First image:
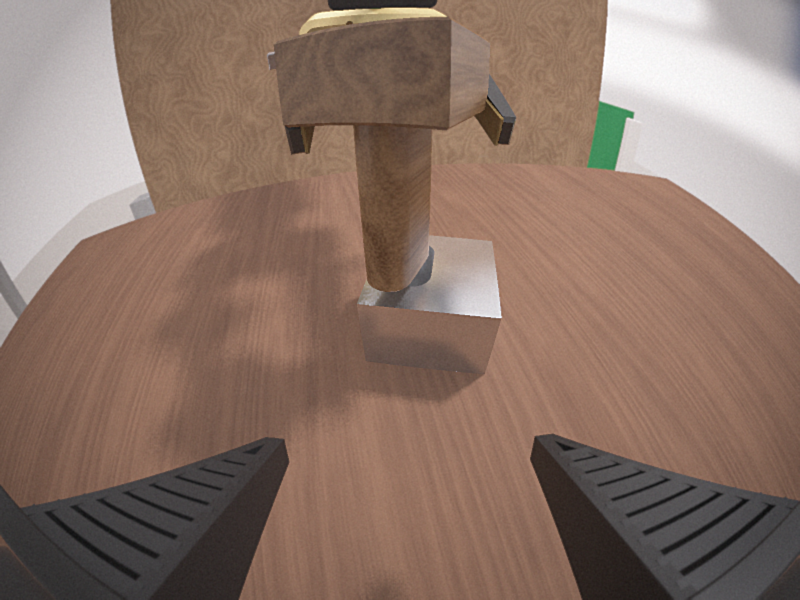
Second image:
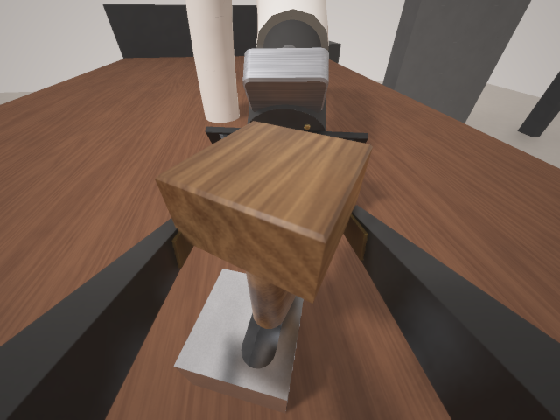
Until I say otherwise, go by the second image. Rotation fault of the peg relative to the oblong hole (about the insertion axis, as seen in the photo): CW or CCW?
CW
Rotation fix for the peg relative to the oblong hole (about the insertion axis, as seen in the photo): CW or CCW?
CCW
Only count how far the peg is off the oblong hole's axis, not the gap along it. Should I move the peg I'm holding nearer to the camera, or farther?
I should move it nearer.
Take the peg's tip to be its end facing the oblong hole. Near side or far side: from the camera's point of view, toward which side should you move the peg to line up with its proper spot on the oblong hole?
Near side
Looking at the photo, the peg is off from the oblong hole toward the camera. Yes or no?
No
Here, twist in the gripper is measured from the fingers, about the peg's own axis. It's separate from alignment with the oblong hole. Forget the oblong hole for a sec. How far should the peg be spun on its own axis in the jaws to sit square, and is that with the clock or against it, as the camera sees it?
31 degrees against the clock
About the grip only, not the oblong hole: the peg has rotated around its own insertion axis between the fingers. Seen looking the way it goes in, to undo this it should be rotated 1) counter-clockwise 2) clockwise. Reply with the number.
1
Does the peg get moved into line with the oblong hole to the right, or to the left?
left
